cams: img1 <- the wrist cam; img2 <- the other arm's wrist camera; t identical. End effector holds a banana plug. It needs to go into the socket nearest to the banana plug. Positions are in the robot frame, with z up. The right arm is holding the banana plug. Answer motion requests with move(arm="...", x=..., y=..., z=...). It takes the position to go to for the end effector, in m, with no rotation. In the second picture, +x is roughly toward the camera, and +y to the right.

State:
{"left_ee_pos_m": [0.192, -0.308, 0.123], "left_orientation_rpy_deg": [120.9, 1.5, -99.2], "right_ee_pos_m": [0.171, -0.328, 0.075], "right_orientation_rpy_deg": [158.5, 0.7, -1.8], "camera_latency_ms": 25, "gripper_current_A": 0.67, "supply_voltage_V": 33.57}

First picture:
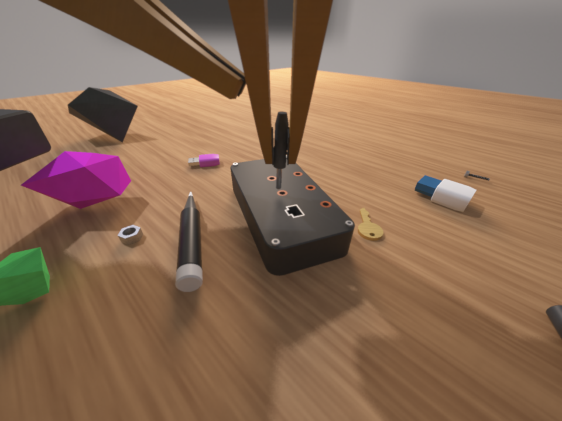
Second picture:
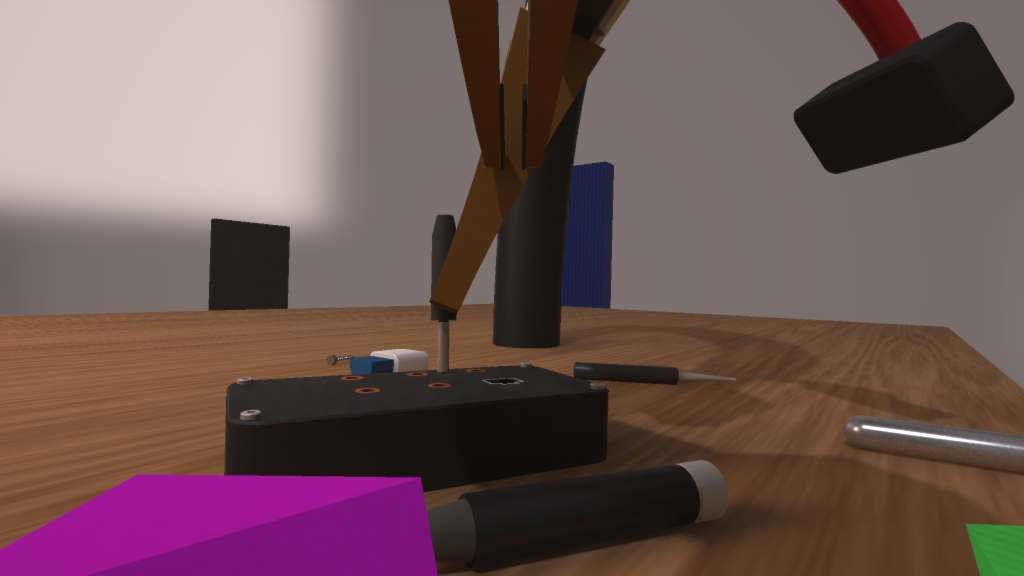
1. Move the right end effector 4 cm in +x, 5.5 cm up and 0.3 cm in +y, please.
move(arm="right", x=0.211, y=-0.325, z=0.130)
